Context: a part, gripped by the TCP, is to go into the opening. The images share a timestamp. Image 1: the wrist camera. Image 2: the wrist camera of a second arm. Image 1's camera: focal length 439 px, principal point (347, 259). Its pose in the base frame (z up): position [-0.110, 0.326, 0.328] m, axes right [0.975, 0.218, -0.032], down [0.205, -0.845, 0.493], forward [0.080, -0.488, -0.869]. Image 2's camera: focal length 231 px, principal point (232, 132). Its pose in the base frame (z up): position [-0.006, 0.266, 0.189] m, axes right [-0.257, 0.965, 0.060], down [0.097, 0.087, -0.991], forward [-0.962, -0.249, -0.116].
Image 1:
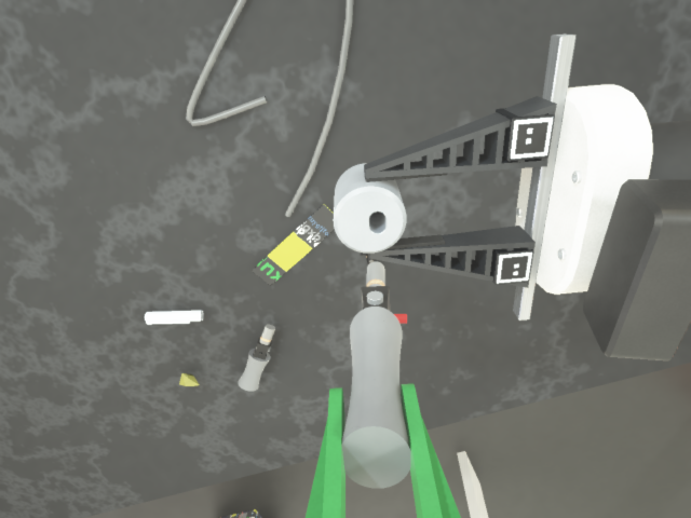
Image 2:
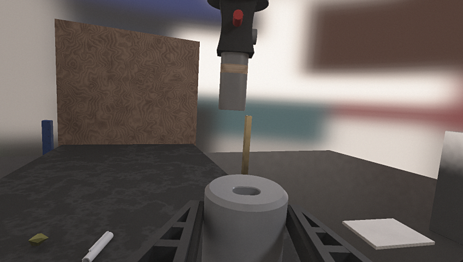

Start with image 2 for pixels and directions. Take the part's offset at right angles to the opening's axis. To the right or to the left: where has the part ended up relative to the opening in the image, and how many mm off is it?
To the left, 7.1 mm
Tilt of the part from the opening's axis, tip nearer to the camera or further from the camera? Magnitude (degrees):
nearer, 4°
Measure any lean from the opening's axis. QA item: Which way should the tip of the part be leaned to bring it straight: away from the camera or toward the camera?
The tip should be leaned 4° away from the camera.
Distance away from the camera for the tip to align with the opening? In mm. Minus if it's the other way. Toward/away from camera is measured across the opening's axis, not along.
-2.4
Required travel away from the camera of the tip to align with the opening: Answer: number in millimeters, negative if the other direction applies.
-2.4
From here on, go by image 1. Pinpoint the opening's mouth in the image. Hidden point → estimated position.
(377, 223)
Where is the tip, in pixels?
(375, 272)
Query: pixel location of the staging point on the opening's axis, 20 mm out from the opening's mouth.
(381, 244)
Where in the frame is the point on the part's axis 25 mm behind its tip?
(375, 311)
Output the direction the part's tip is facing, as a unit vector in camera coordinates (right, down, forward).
[0.06, -0.49, 0.87]
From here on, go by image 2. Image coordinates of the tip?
(231, 110)
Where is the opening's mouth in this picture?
(246, 190)
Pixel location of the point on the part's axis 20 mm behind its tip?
(235, 52)
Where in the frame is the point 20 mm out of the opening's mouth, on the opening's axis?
(250, 136)
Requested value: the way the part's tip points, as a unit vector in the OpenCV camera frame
[-0.06, 0.99, 0.09]
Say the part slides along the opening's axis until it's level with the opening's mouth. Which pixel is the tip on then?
(227, 186)
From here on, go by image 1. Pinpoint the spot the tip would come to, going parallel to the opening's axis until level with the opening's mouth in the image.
(371, 237)
